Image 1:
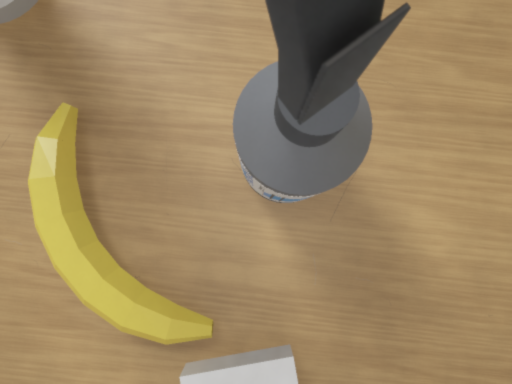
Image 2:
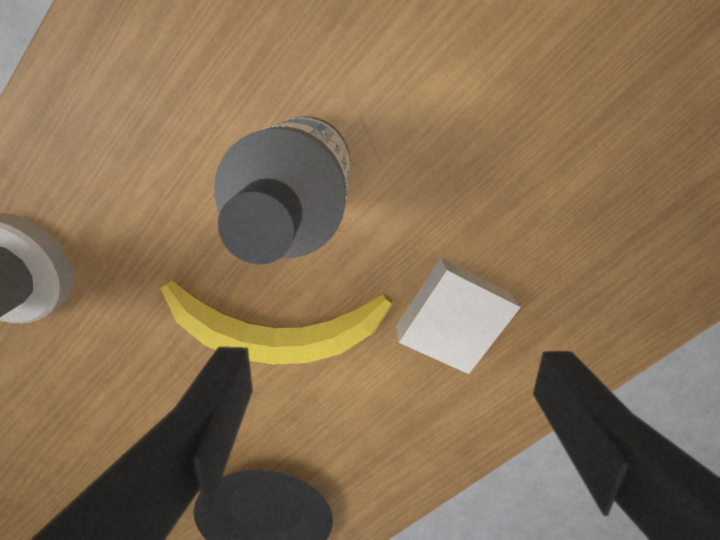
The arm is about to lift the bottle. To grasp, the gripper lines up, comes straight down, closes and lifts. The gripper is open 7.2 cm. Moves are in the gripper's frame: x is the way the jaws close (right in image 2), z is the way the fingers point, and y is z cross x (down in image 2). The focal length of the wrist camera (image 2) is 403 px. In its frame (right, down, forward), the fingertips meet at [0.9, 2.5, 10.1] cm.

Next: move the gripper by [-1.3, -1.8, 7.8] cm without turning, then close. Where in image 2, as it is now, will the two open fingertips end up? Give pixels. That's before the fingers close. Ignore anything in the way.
[262, 214] and [437, 217]

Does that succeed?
No.
